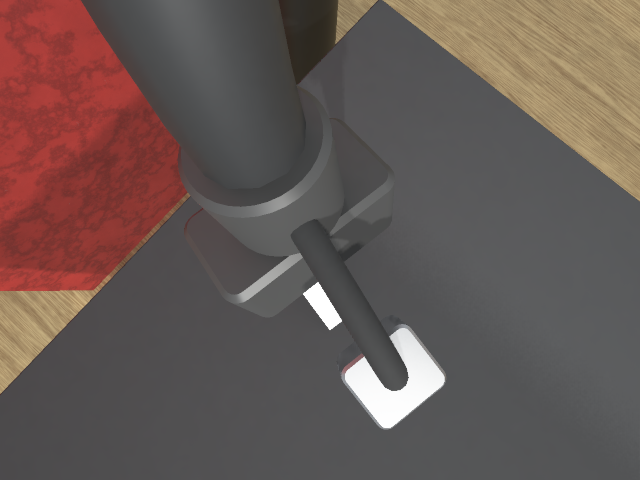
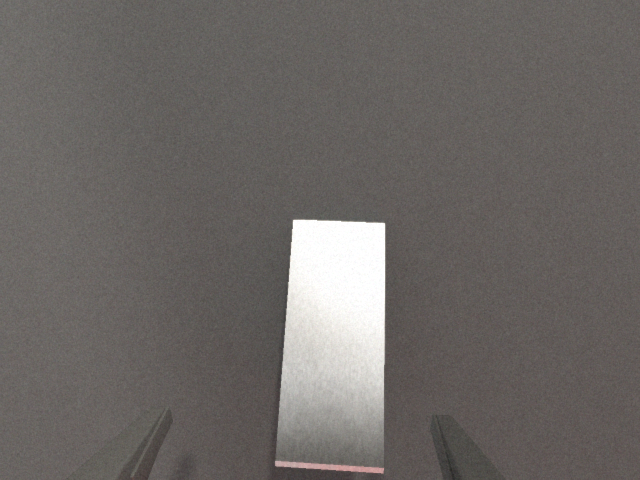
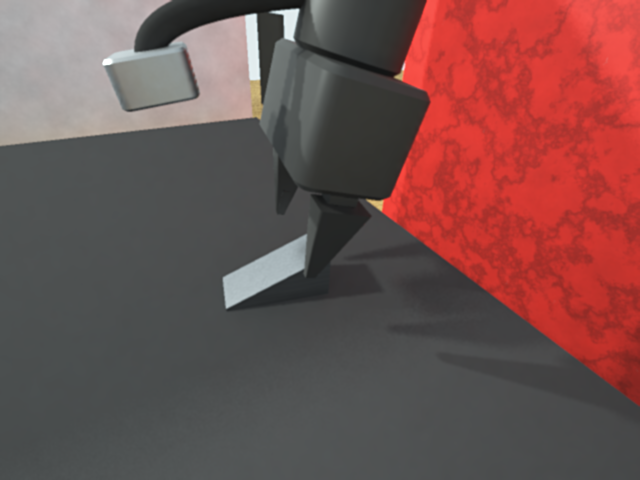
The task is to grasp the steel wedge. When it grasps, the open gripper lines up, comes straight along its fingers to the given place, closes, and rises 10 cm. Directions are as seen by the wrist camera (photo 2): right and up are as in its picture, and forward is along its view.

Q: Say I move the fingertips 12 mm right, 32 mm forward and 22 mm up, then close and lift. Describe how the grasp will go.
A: It's held firmly, and lifts cleanly.

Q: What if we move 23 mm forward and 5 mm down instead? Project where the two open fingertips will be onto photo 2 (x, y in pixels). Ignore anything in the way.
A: [197, 395] and [411, 401]

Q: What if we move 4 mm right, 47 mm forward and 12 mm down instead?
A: [226, 388] and [406, 393]
